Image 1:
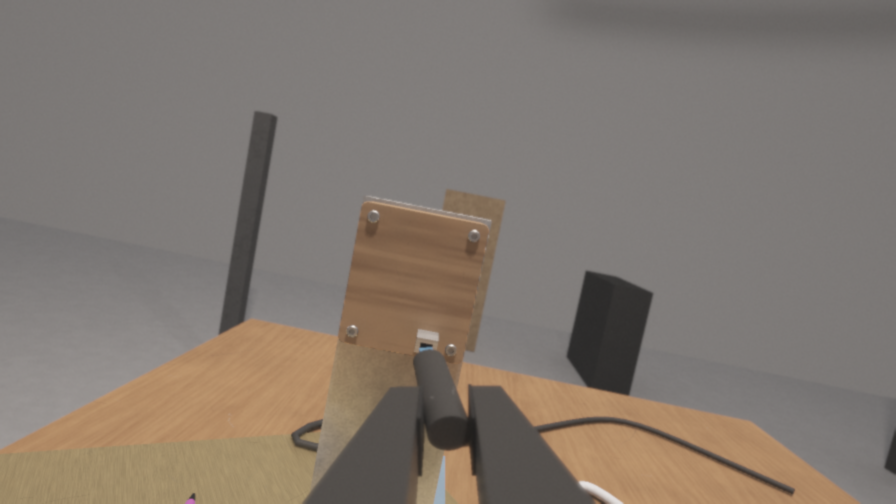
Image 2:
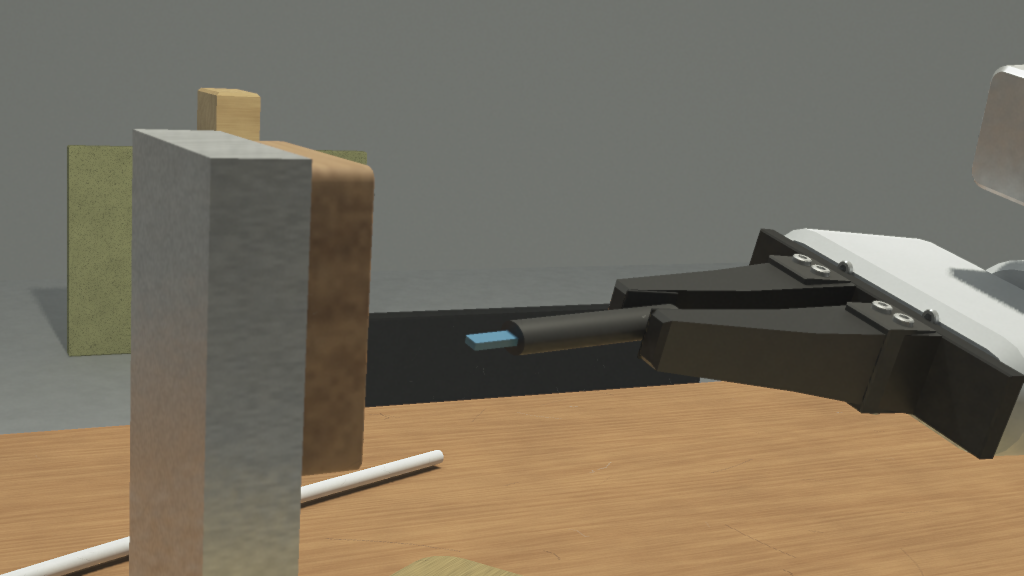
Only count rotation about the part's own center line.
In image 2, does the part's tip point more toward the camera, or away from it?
Toward
